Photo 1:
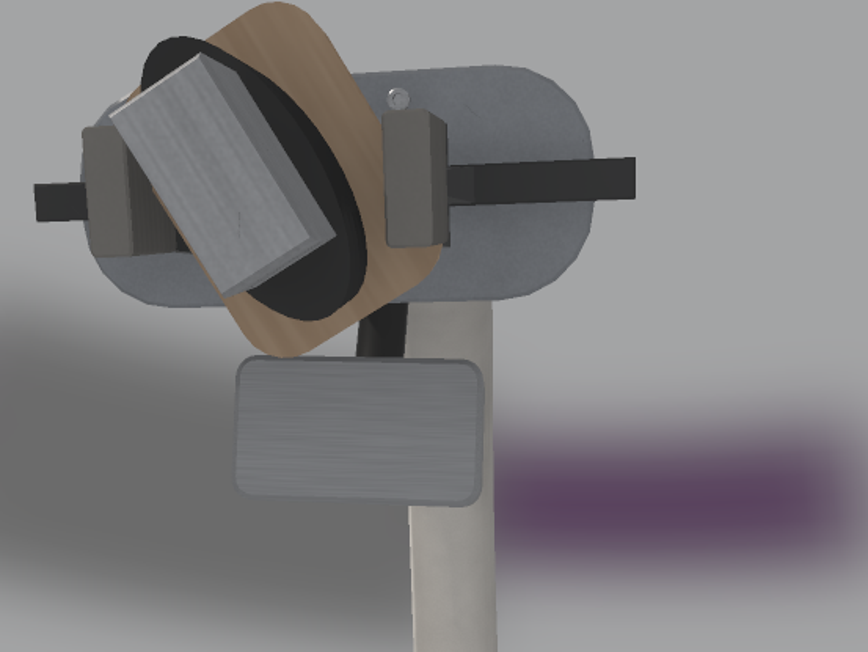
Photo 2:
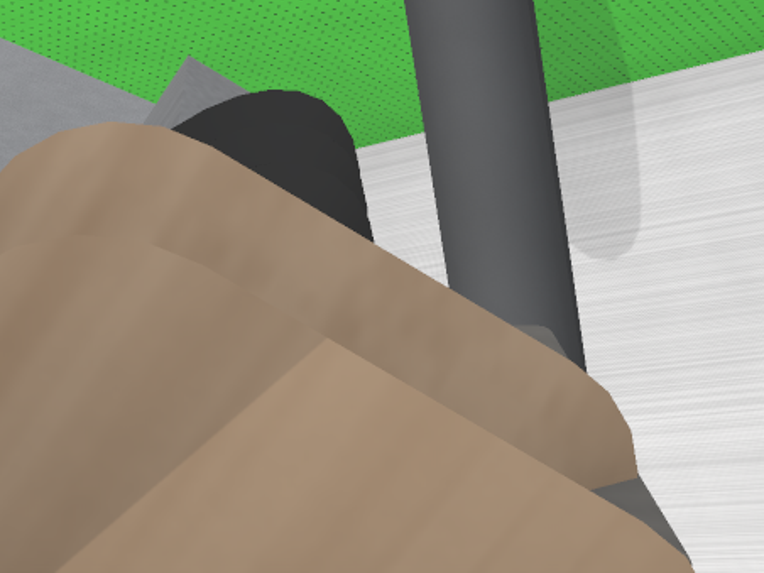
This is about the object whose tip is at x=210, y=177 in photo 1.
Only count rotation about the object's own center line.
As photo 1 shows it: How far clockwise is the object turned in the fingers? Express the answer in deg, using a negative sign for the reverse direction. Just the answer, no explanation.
-29.7
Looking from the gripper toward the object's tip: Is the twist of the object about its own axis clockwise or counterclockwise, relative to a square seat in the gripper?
clockwise
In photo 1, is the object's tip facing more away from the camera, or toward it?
toward
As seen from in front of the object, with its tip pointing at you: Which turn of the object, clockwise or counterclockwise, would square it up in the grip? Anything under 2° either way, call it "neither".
clockwise
